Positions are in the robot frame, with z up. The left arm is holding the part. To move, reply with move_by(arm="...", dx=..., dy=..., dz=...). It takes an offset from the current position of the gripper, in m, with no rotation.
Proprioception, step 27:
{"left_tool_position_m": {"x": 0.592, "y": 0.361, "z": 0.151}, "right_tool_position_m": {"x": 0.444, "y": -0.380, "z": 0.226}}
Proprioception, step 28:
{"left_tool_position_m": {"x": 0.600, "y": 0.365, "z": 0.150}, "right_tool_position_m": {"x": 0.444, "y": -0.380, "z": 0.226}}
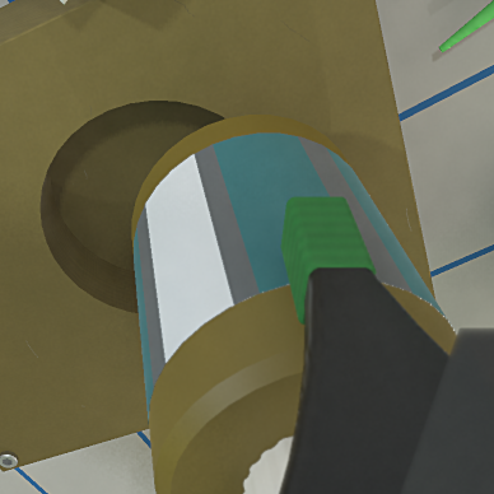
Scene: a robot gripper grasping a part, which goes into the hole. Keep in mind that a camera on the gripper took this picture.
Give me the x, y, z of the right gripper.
{"x": 0.444, "y": -0.380, "z": 0.226}
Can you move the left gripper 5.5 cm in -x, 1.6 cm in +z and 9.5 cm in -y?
move_by(arm="left", dx=-0.055, dy=-0.095, dz=0.016)
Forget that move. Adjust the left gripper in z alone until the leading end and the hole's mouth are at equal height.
move_by(arm="left", dx=0.000, dy=0.000, dz=-0.012)
